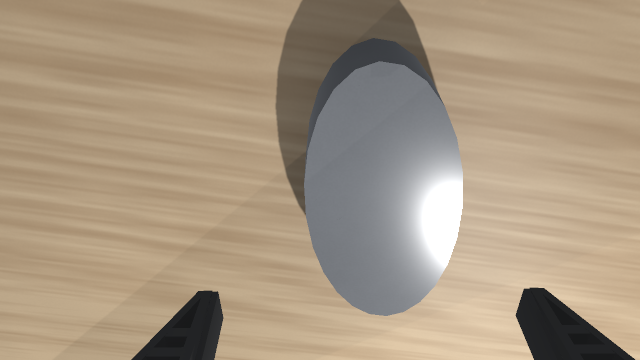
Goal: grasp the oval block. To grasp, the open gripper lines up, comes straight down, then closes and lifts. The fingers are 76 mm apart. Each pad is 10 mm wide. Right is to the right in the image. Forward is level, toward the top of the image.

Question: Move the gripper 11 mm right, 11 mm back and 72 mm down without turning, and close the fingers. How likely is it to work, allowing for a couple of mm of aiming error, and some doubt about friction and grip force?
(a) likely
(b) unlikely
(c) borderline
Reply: a

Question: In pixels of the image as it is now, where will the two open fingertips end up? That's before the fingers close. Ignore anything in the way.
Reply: (285, 182) and (479, 179)

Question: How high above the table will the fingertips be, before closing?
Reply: 6 mm

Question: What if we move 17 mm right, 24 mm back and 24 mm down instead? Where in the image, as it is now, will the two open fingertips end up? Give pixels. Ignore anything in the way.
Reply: (293, 299) and (528, 297)

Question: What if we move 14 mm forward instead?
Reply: (214, 263) and (533, 260)

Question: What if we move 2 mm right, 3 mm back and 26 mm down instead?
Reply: (244, 243) and (494, 241)

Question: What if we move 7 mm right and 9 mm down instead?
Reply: (251, 279) and (533, 276)
